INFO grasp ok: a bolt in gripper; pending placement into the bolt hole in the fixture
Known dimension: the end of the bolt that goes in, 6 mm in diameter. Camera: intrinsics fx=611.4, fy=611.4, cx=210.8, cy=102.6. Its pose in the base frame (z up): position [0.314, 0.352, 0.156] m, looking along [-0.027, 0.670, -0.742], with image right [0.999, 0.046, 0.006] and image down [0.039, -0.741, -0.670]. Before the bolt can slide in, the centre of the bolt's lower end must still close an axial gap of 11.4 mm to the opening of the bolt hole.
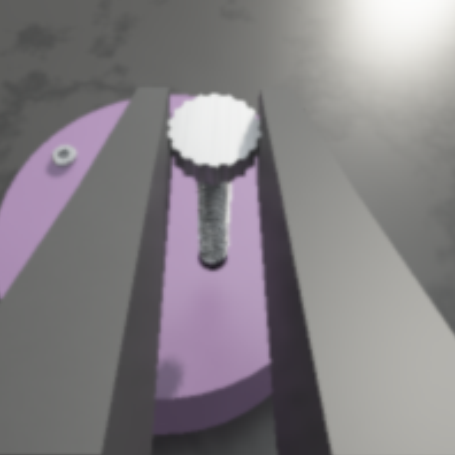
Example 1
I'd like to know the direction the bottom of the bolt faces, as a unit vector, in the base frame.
[0.00, 0.00, -1.00]

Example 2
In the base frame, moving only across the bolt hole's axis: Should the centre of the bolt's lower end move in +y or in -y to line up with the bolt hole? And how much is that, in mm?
4.5 mm +y

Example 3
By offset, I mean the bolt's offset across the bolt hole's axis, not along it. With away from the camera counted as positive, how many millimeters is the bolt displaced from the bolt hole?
-4.5 mm

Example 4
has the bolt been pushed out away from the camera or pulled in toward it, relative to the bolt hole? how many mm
pulled in toward the camera, 4.5 mm

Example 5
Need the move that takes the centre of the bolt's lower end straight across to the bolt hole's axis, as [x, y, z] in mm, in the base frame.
[-0.2, 4.5, 0.0]
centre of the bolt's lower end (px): (213, 250)
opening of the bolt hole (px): (212, 257)
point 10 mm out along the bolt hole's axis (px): (212, 234)
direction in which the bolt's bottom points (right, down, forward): [0.00, 0.67, 0.74]
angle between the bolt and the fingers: 73°
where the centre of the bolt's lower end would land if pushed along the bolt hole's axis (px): (212, 276)
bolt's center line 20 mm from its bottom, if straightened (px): (214, 194)
